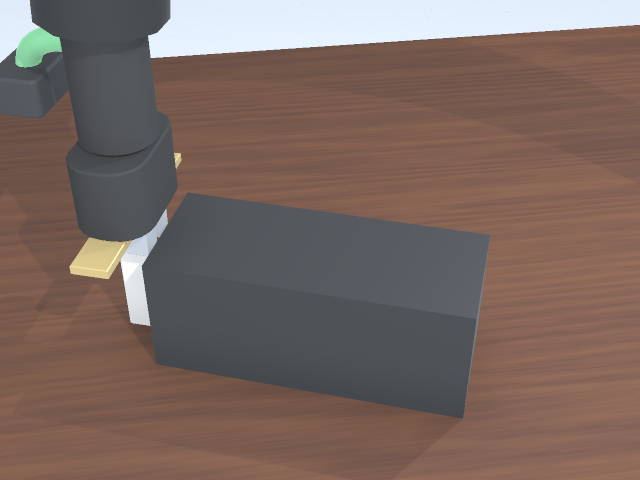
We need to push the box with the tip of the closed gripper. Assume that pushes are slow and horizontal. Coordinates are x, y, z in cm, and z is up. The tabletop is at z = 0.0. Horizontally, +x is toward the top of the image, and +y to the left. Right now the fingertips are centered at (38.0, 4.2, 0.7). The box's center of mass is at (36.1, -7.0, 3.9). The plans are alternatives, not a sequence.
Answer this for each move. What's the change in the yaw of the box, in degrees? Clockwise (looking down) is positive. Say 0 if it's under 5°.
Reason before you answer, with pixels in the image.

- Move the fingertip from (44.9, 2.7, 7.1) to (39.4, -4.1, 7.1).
Center of mass: (319, 300)
Path: (173, 177) to (272, 226)
Looking along the push, its line passes 0.7 cm left of the center of mass.
The fingertip meets that side 64° from head-on, so it slides along it, and the force ends up right of the center of mass.
That turns it counterclockwise.
Answer: -9

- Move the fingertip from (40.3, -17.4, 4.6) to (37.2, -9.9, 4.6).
Center of mass: (319, 300)
Path: (481, 249) to (366, 280)
Looking along the push, its line passes 0.1 cm left of the center of mass.
The fingertip meets that side 54° from head-on, so it slides along it, and the force ends up left of the center of mass.
That turns it clockwise.
Answer: 10
